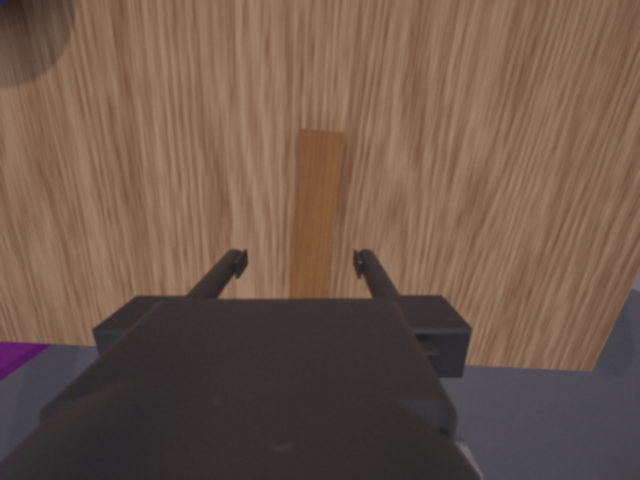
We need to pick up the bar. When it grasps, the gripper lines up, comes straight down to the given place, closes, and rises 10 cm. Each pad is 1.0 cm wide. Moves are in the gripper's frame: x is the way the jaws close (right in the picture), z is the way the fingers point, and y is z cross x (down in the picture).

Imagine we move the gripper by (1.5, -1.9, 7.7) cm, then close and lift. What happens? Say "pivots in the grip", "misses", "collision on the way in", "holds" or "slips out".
misses
